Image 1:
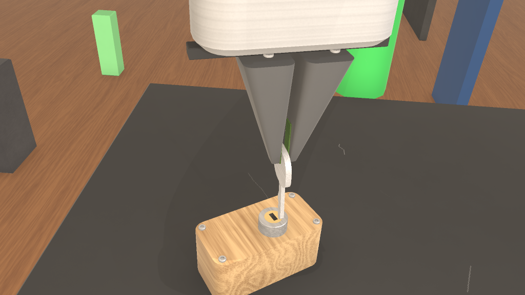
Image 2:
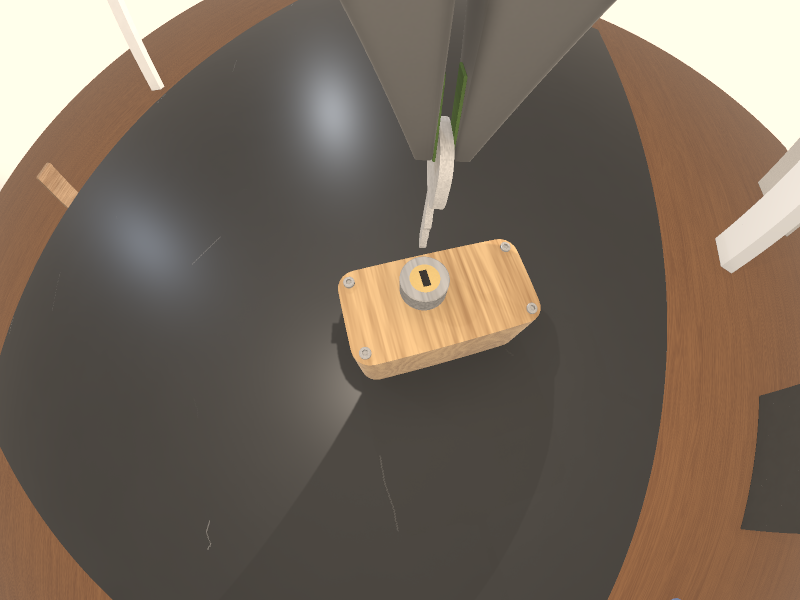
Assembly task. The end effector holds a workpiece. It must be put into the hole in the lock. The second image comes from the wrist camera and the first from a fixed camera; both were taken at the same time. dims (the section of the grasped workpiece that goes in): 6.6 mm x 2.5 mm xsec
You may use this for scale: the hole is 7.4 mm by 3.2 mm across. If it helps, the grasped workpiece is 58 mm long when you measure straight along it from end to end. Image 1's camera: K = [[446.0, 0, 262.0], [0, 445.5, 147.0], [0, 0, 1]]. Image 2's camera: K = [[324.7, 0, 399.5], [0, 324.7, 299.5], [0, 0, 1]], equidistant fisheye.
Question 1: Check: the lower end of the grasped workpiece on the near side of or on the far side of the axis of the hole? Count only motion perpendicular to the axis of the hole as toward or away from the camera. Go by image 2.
Far side
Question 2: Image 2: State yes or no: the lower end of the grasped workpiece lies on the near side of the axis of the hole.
No
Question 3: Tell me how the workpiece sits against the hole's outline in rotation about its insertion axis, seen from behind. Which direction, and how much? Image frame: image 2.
Clockwise, 15 degrees
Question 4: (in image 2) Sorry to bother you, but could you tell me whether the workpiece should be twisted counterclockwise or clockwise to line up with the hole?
Counterclockwise
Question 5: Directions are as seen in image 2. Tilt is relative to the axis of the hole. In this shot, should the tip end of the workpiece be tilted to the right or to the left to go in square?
It should be tilted to the right.
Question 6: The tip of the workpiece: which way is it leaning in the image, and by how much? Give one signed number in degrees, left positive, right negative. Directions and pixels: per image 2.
2°
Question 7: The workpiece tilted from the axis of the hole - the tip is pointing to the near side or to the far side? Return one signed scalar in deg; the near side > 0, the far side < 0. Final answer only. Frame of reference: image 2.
1
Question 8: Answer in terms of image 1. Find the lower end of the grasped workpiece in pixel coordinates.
(280, 218)
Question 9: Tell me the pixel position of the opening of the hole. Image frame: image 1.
(273, 216)
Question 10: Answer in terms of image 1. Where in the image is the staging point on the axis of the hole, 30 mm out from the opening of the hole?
(275, 183)
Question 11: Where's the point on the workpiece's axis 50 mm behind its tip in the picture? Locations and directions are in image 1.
(282, 158)
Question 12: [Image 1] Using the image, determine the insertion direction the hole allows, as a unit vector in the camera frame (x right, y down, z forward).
[-0.04, 0.82, 0.57]
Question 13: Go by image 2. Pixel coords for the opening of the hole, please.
(424, 278)
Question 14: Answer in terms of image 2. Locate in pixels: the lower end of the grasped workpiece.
(422, 245)
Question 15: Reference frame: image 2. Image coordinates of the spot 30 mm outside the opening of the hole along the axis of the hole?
(431, 237)
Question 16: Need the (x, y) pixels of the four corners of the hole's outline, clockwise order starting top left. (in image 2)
(418, 271), (426, 269), (431, 285), (423, 287)
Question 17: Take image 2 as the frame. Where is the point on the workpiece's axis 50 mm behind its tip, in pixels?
(441, 149)
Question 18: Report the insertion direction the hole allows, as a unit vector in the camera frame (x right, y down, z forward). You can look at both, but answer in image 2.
[-0.01, 0.38, 0.93]
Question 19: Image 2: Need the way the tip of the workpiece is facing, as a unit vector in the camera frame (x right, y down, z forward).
[-0.05, 0.39, 0.92]
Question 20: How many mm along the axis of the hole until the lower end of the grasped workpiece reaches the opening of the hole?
8.1 mm
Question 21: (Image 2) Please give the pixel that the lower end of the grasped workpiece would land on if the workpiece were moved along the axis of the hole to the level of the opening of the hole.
(420, 255)
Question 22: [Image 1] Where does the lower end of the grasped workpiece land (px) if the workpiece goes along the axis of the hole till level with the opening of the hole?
(279, 226)
